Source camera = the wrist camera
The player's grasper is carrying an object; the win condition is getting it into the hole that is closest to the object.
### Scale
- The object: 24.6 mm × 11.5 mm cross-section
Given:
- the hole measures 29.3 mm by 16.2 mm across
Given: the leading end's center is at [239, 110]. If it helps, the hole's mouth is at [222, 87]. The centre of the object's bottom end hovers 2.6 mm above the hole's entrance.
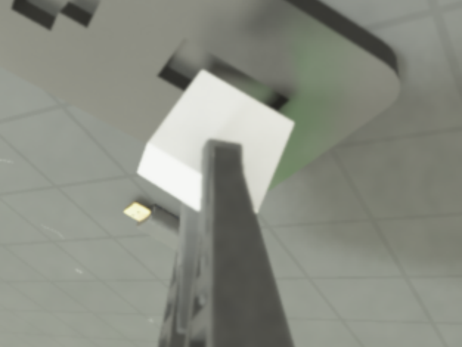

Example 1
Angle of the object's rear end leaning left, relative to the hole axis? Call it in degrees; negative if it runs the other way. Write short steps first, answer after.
Leading end at [239, 110]
20 mm back along its center line: [203, 175]
If it were straight, that would be at [220, 183]
The difference has a component of 19.0 px left
At about 4.83 px/mm, that's 19.0 / 4.83 = 3.9 mm
Its rear end leans asin(3.9 / 20) = 11° that way, so its leading end points right
Answer: 11

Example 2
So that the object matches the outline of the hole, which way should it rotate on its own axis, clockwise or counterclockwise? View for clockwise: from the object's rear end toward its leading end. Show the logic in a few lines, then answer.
Across its leading end, its midline runs from [196, 85] to [284, 136]
Matched to the hole, that would run from [199, 78] to [279, 141]
So it's rolled about 12° counterclockwise
Answer: clockwise

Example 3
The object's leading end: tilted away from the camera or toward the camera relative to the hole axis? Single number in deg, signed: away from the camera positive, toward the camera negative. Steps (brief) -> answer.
If it were straight, the object would be seen about 50° from end-on
It's seen about 49° from end-on
Its rear end leans 50 - 49 = 1° toward the camera, so its leading end points away from the camera
Answer: 1

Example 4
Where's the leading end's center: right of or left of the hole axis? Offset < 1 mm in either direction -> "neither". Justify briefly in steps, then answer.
Leading end at [239, 110], hole at [222, 87]
Gap along the axis ≈ 2.6 mm
Pushed straight in, it lands at [241, 102]
Its miss has a component of 23.0 px right
Scale that way ≈ 4.08 px/mm
Offset = 23.0 / 4.08 = 5.6 mm
Answer: right

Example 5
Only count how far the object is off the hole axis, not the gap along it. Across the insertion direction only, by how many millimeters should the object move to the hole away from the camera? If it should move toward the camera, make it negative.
-3.0 mm

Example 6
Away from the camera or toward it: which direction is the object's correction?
Toward the camera.

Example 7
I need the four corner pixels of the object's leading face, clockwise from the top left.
[202, 69], [293, 122], [275, 149], [190, 99]

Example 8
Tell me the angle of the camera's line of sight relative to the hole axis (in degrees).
48

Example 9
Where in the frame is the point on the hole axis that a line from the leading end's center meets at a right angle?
[219, 95]
